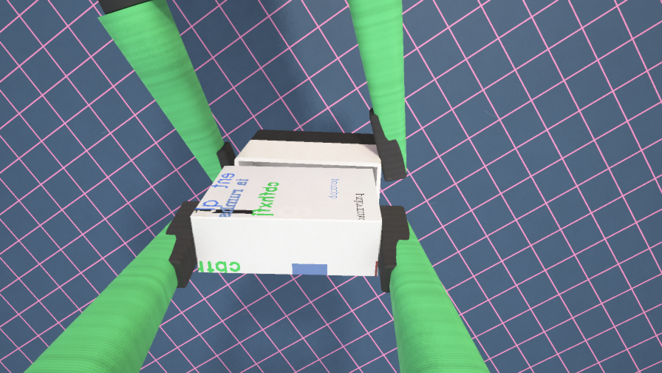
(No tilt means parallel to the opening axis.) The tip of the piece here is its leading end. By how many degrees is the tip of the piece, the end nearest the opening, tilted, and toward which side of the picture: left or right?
3° to the left

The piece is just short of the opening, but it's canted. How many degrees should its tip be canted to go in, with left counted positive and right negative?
-3°

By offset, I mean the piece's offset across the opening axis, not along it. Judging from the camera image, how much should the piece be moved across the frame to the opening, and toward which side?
2.5 mm toward the right

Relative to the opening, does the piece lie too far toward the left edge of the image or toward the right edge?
It lies too far toward the left edge.

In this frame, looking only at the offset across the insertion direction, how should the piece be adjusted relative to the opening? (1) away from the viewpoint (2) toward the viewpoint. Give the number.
1
